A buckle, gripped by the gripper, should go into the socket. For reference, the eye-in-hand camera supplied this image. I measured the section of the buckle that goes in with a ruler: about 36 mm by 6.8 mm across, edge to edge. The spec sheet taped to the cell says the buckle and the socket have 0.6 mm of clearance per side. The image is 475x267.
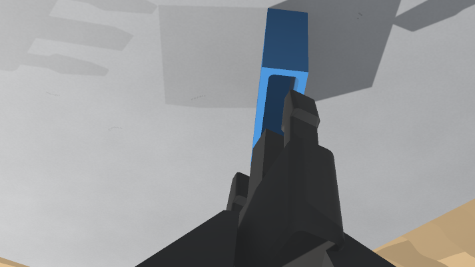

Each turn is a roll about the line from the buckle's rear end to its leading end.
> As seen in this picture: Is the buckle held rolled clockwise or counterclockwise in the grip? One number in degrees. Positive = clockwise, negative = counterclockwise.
22
